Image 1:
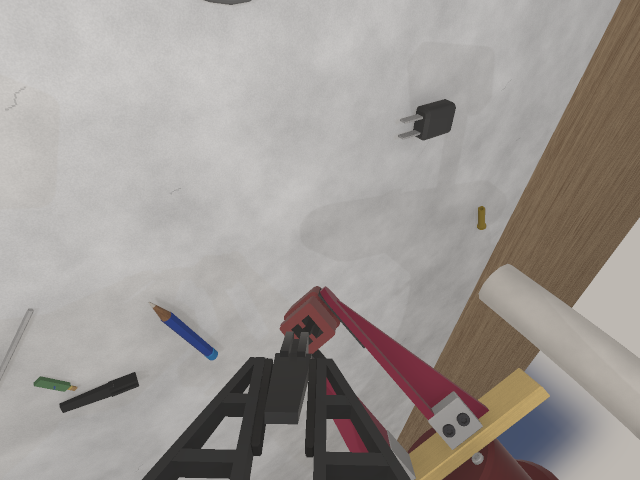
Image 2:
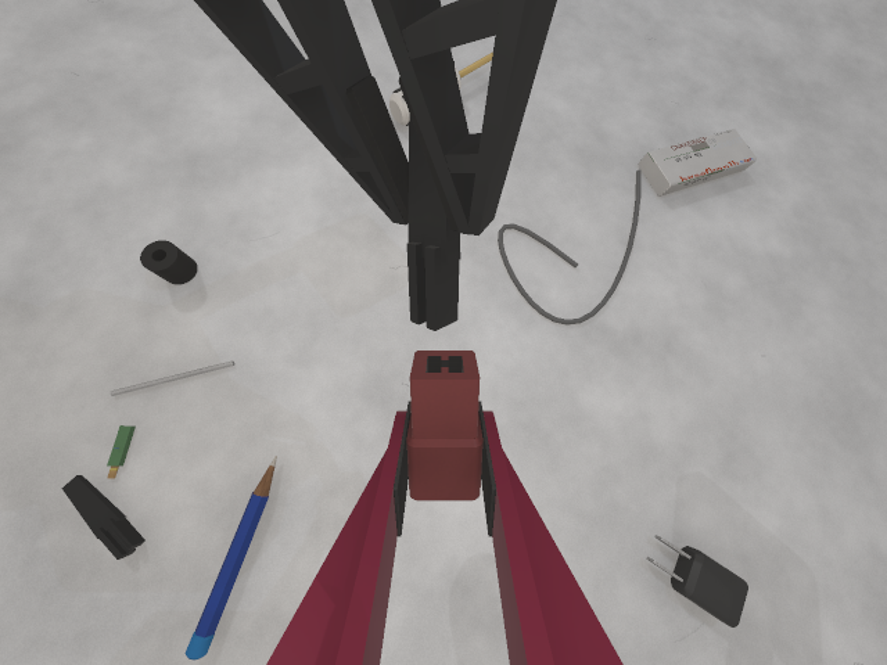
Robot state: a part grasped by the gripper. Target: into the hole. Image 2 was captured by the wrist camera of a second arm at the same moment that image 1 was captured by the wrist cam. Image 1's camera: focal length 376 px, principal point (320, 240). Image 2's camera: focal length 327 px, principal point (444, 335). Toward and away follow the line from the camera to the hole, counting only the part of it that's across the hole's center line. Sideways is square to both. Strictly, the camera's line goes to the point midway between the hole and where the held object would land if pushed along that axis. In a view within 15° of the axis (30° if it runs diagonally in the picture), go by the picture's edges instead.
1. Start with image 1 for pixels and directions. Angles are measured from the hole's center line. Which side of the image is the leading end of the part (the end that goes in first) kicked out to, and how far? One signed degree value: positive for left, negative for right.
4.8°
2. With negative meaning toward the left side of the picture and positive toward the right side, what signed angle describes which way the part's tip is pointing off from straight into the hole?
-4.8°
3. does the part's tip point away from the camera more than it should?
no
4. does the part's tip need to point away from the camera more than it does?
yes
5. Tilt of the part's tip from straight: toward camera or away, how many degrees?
Toward, 2.0°
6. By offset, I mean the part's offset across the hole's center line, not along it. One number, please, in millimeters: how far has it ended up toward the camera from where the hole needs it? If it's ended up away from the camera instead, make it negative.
-2 mm
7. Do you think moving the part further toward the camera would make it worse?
No
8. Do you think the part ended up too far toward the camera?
No
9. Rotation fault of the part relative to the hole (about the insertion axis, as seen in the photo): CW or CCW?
CW
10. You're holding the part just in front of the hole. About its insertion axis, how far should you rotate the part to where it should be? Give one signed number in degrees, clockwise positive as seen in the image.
-41.6°
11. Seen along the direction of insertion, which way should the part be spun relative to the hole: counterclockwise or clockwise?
It should be spun counterclockwise.
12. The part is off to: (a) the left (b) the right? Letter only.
a
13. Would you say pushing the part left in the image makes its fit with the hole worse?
Yes
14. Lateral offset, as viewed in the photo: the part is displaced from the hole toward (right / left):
Left
